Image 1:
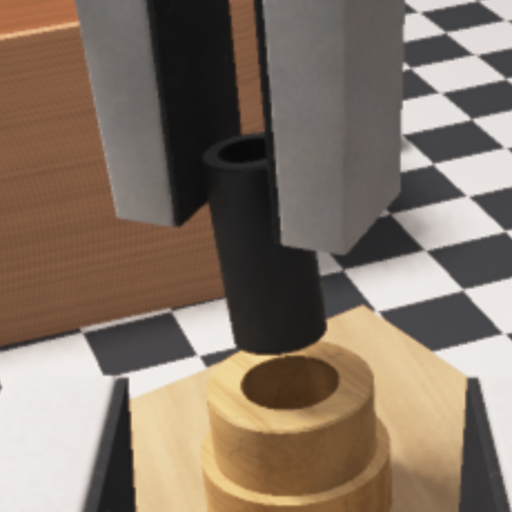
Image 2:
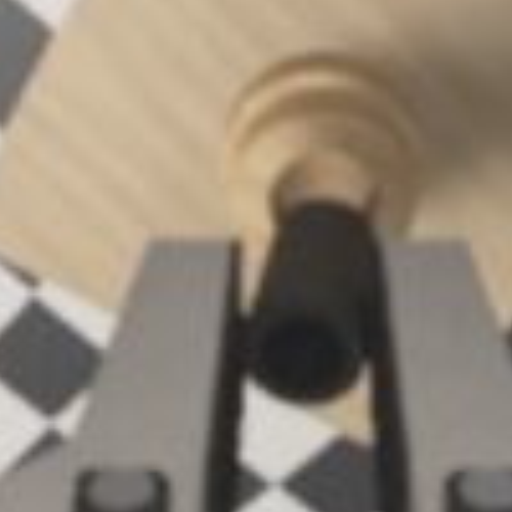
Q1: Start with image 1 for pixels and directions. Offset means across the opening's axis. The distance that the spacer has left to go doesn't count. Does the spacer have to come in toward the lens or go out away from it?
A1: out
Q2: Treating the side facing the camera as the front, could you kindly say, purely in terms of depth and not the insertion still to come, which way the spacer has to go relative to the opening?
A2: Toward the back
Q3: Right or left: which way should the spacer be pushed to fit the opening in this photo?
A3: It should be pushed to the right.
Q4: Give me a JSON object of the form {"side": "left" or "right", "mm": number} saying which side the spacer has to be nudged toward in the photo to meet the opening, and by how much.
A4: {"side": "right", "mm": 1}
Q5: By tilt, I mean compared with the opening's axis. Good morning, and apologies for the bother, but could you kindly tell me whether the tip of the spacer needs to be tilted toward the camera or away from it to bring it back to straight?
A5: Away
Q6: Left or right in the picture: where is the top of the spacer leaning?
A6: Left
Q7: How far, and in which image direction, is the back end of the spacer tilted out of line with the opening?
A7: 4° to the left
